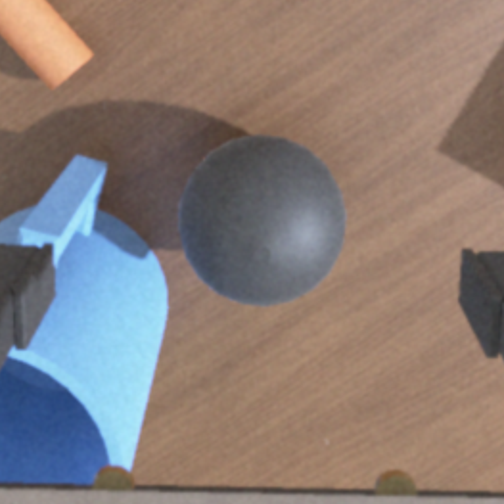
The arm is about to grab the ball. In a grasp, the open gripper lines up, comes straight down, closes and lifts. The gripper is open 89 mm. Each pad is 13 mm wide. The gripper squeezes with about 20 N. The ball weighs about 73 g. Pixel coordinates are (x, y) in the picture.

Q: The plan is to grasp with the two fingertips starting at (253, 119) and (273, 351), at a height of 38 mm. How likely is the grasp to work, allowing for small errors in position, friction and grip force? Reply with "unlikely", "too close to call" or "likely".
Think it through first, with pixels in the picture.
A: Way in: clear.
The fingers overlap it by 24 mm from their tips.
Width at the pads: 59 mm
Once gripped, the pads press on it about 10° from head-on.
Weight: about 73 g
Center of mass: (262, 218), 1 mm horizontally from the middle of where it's gripped
The pads can hold that.
Answer: likely
